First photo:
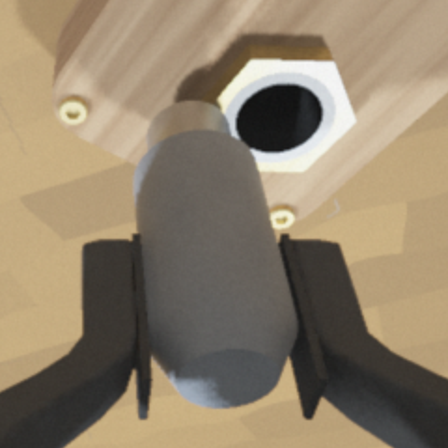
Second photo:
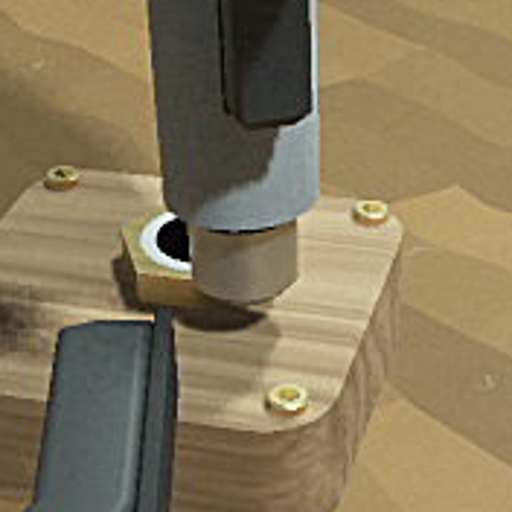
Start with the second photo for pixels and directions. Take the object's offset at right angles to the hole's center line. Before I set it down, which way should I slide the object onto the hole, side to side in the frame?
Left
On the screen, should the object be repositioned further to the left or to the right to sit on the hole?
It should be repositioned further to the left.
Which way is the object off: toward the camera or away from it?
Toward the camera, 15.1 mm.
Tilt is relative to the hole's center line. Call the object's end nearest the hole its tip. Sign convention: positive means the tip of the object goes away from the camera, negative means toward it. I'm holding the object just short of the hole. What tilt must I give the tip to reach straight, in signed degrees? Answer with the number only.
2.2
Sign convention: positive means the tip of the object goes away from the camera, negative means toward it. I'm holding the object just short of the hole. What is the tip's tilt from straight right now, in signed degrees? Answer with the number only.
-2.2
